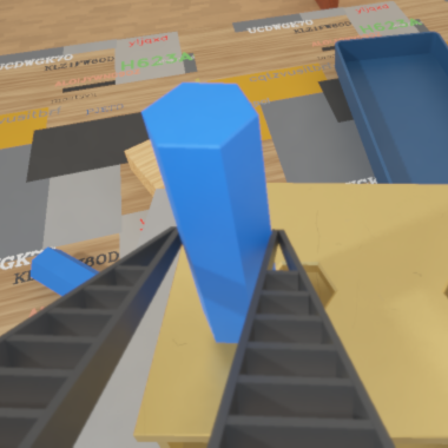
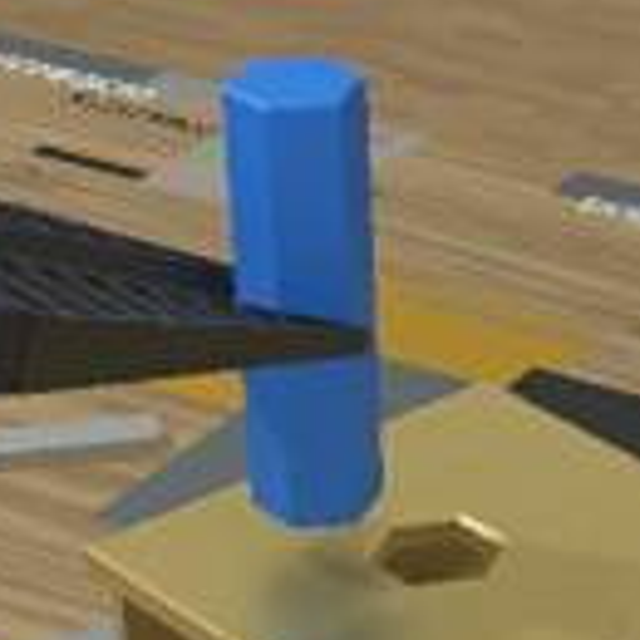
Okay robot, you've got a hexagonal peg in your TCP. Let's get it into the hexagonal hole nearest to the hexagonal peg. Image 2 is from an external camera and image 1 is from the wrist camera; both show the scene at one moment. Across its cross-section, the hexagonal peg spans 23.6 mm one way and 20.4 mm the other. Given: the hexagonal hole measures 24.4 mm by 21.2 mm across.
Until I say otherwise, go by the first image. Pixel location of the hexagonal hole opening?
(298, 289)
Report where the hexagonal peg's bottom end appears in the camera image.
(241, 312)
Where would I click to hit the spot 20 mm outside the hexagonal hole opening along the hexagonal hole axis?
(296, 254)
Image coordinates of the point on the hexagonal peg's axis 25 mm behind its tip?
(231, 264)
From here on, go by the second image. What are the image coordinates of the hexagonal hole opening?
(435, 549)
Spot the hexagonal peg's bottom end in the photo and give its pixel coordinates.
(318, 499)
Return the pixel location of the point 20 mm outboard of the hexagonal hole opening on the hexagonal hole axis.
(432, 450)
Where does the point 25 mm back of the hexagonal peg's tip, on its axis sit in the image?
(310, 372)
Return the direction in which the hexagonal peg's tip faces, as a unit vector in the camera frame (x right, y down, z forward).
[-0.02, 0.81, 0.59]
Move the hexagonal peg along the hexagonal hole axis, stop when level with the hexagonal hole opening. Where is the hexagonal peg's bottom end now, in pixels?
(320, 539)
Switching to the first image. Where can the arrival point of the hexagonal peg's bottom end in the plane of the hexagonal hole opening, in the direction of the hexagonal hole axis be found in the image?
(244, 325)
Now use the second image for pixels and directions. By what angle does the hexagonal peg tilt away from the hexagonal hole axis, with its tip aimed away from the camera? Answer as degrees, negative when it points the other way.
0
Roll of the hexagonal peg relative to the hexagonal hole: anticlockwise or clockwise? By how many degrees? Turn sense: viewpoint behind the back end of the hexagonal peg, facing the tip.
Clockwise, 1°
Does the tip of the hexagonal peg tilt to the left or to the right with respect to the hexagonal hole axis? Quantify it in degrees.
0°
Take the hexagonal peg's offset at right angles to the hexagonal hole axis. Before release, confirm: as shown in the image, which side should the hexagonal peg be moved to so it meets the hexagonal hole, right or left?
Right
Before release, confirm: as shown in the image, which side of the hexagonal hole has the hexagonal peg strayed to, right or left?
Left
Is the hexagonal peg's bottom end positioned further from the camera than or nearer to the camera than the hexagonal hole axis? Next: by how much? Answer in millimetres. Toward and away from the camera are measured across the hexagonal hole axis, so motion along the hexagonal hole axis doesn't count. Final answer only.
Further, 4.6 mm
